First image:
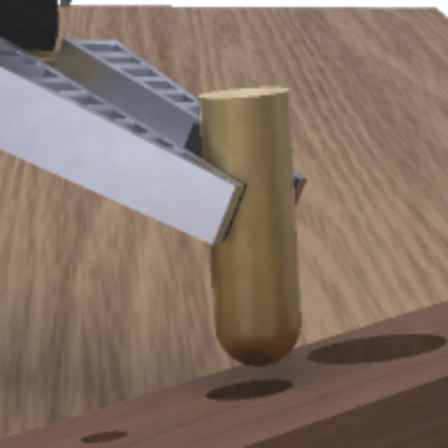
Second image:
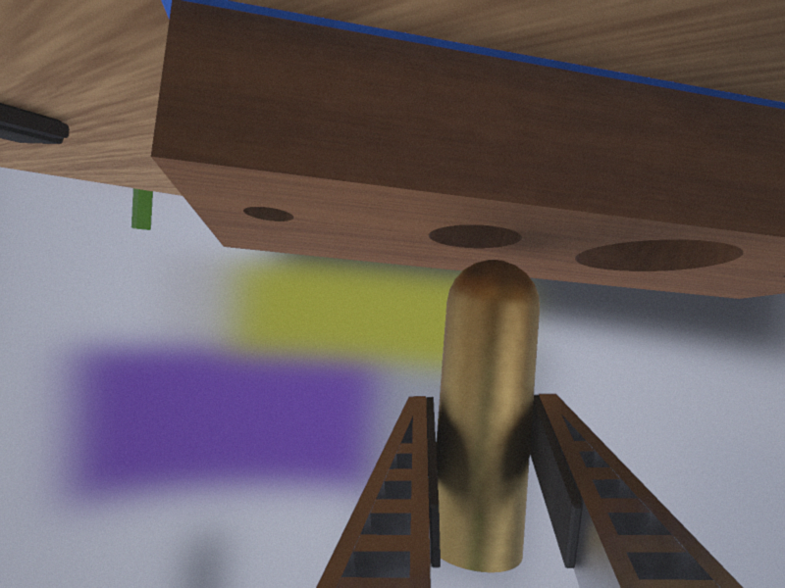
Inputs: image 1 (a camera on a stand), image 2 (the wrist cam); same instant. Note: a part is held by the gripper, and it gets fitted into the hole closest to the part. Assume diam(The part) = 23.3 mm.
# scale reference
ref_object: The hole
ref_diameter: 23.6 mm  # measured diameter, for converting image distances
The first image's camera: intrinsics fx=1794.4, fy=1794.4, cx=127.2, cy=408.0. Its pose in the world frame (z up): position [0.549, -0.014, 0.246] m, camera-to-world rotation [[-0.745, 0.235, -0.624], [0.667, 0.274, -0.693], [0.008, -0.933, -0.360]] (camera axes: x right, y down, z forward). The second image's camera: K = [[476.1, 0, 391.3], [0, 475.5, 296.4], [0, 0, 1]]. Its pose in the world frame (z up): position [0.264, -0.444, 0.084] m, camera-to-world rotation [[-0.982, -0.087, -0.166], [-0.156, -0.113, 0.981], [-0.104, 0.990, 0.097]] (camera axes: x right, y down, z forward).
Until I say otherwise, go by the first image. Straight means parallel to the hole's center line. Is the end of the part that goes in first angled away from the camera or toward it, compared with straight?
away
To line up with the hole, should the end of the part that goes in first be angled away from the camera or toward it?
toward
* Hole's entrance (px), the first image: (249, 389)
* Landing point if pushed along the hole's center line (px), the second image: (496, 239)
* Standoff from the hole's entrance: 5.6 mm
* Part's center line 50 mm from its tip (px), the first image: (248, 179)
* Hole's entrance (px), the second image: (474, 237)
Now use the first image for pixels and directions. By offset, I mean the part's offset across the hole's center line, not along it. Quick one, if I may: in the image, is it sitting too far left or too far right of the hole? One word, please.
right
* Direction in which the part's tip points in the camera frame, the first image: [0.08, 0.96, 0.26]
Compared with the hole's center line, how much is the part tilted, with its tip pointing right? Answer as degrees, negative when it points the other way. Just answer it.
-3.6
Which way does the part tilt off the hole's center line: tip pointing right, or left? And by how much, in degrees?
Left, 3.6°
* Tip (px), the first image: (260, 364)
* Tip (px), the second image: (495, 260)
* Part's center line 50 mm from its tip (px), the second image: (481, 457)
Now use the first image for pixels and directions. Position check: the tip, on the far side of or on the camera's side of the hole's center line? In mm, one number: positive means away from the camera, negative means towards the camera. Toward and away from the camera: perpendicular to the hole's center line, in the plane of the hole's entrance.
4.4
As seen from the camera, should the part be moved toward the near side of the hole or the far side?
near
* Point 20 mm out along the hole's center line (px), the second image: (470, 314)
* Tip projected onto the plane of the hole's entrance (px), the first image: (263, 384)
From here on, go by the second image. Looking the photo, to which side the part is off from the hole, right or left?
Right
